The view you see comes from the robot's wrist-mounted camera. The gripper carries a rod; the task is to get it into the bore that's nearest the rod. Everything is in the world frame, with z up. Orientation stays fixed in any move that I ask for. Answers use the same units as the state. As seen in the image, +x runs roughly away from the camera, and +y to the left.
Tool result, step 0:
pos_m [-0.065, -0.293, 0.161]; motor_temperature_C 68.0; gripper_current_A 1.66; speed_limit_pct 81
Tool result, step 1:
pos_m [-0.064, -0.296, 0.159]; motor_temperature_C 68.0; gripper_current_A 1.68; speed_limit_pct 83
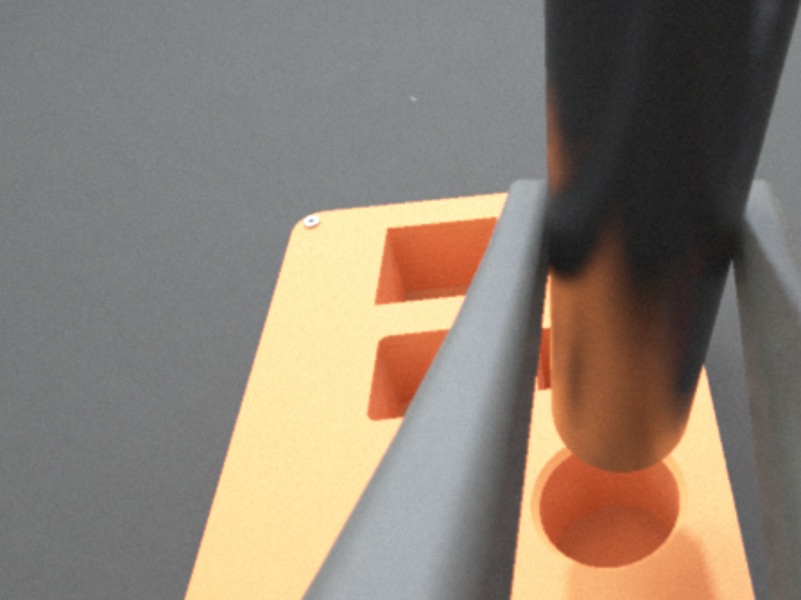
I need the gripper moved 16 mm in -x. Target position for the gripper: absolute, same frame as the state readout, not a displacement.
[-0.080, -0.296, 0.159]

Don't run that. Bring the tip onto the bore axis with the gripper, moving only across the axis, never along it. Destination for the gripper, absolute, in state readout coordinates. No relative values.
[-0.067, -0.292, 0.159]

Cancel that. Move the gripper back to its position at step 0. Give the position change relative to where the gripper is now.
[-0.001, 0.003, 0.002]
